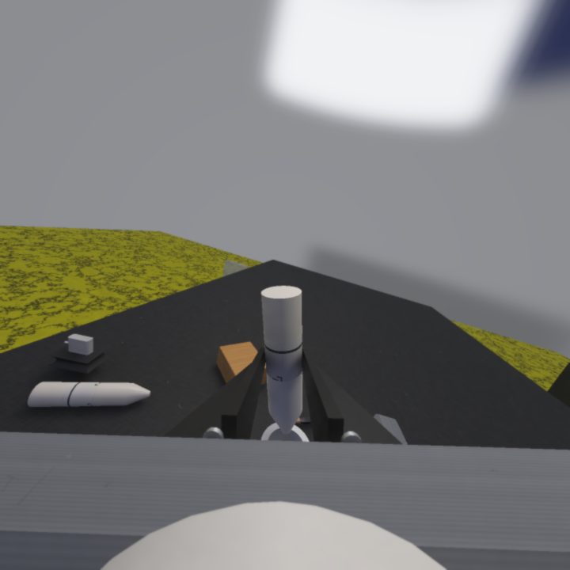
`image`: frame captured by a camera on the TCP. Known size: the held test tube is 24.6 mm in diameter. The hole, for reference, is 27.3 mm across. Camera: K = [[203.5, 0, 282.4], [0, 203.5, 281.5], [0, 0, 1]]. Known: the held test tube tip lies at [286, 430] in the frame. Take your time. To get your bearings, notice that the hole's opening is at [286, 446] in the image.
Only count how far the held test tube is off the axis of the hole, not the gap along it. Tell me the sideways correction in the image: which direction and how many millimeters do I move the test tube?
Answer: Right, 3.2 mm
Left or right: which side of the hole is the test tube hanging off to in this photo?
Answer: left
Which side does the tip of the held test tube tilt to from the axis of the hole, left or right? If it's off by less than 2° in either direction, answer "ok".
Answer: right
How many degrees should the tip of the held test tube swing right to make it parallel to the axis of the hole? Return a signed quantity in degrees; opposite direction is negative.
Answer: -13
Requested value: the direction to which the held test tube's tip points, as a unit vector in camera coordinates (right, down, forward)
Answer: [0.03, 0.96, 0.27]
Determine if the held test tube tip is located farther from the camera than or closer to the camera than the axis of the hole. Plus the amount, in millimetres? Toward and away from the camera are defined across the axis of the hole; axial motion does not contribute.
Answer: farther, 10.8 mm
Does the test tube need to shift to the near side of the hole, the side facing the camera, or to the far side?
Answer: near
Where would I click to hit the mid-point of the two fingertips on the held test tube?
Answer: [283, 354]
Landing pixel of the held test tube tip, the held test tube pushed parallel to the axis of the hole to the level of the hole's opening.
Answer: [286, 431]
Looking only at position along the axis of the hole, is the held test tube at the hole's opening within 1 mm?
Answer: yes
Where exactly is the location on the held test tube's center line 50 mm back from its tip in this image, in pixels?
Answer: [284, 374]
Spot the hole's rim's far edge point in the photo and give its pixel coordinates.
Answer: [291, 429]
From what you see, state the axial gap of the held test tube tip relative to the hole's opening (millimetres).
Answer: 0.8 mm
